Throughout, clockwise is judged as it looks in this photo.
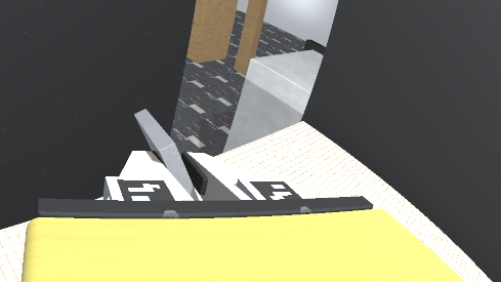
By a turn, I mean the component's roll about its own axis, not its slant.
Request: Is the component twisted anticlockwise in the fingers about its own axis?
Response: Yes

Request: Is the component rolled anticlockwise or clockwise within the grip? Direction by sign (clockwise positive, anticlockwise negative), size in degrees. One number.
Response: -31
